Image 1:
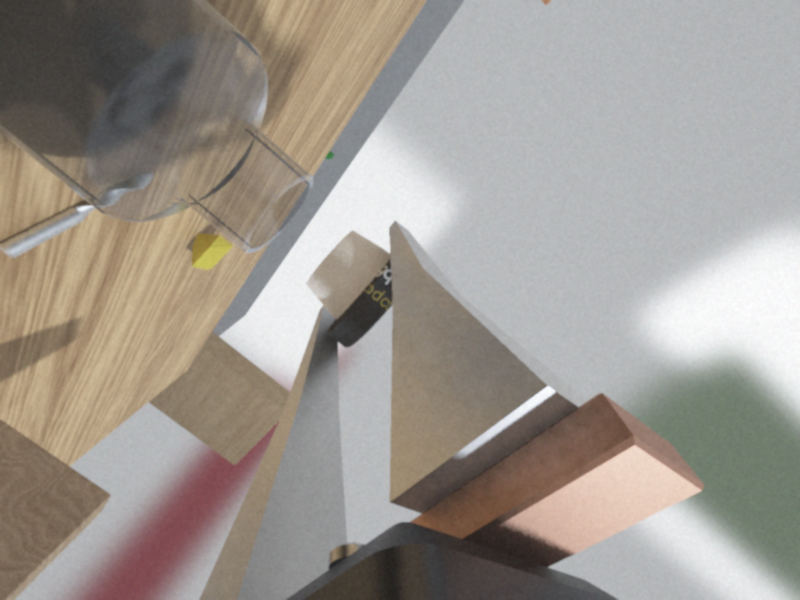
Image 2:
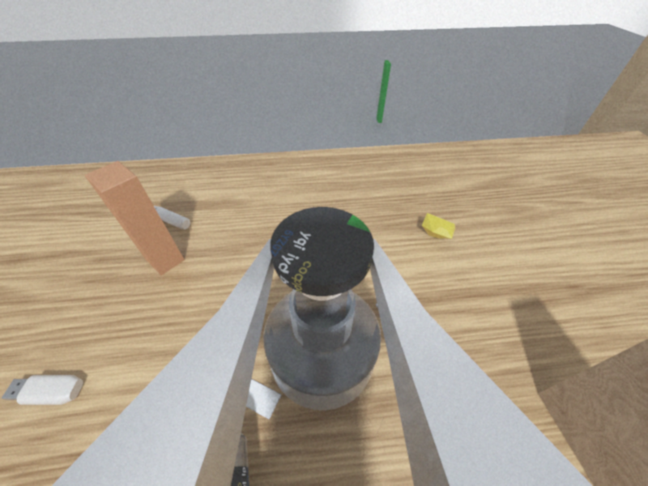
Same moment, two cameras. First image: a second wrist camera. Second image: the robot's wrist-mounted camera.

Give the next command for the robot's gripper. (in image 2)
It's lined up and straight, so slide it straight in.
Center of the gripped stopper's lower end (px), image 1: [329, 257]
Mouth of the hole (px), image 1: [280, 215]
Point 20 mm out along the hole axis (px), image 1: [323, 252]
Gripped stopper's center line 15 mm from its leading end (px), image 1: [361, 284]
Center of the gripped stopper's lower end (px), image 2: [321, 276]
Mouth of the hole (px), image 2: [322, 300]
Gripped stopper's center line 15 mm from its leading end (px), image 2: [322, 257]
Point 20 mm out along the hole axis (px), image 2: [322, 279]
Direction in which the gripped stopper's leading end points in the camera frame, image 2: [0.00, 0.66, 0.76]
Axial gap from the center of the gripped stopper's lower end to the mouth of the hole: 23 mm
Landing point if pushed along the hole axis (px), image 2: [322, 300]
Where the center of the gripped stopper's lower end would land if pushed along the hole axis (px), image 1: [280, 215]
